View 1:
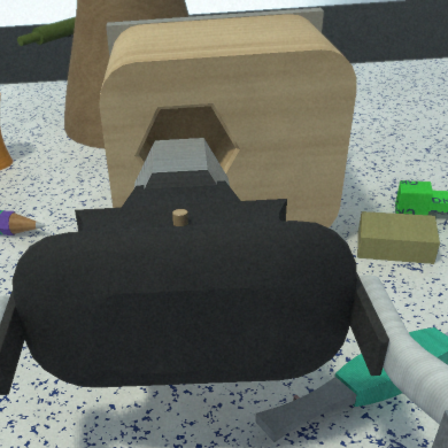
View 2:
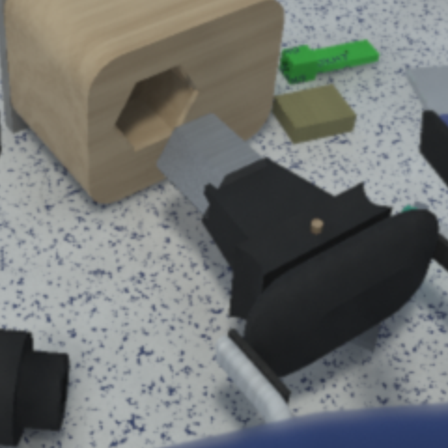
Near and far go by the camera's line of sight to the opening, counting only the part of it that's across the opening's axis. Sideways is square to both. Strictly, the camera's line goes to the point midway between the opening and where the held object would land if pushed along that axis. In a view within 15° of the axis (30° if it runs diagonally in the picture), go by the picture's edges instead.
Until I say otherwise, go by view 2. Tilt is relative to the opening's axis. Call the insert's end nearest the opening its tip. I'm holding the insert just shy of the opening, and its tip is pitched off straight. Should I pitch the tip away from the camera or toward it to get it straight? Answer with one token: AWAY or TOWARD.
TOWARD

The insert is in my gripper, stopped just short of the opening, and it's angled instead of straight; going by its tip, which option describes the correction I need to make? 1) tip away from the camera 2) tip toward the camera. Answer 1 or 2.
2

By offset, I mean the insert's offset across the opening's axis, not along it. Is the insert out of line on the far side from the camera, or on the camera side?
On the camera side, 2 mm.

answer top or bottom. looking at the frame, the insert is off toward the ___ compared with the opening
bottom

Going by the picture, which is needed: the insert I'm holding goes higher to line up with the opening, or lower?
higher
